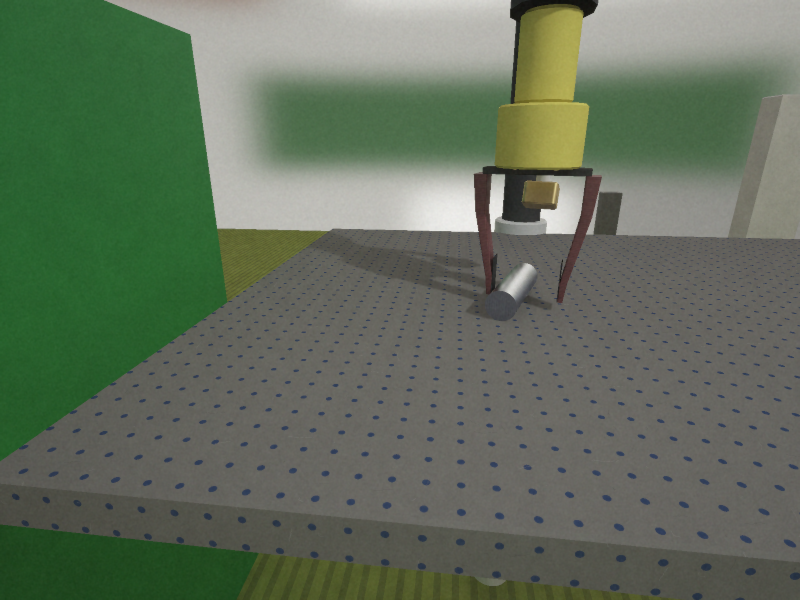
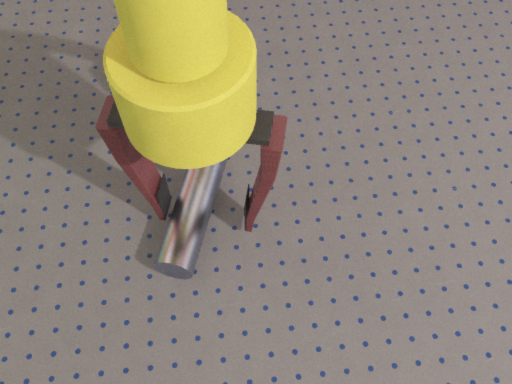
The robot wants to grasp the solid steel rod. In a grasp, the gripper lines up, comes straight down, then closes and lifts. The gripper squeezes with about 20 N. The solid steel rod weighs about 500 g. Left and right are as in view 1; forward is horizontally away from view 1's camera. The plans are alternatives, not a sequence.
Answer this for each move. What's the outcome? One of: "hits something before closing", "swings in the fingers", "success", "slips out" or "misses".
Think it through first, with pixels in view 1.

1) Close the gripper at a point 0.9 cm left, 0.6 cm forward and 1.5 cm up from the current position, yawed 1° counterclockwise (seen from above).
Open fingertips: (484, 275) and (547, 282)
Their height above the table: 2.5 cm
Way in: clear.
The fingers overlap it by 0.3 cm from their tips.
They meet a corner or a slope.
That's too steep for friction to hold.
Answer: slips out

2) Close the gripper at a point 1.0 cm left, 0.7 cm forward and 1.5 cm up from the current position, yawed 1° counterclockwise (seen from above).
Open fingertips: (482, 275) and (546, 281)
Their height above the table: 2.5 cm
Way in: clear.
The fingers overlap it by 0.3 cm from their tips.
They meet a corner or a slope.
That's too steep for friction to hold.
Answer: slips out

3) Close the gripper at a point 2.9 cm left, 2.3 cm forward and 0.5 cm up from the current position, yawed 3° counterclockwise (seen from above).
Open fingertips: (460, 280) and (520, 286)
Their height above the table: 1.5 cm
Way in: a finger hits the solid steel rod at (522, 272).
Answer: hits something before closing
